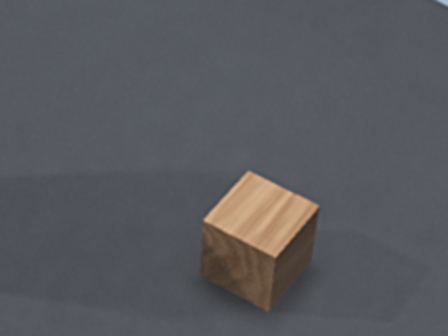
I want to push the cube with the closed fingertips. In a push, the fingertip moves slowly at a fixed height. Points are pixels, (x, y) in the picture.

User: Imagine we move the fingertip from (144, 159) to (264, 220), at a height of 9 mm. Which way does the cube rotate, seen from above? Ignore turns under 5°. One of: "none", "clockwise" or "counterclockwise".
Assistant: clockwise
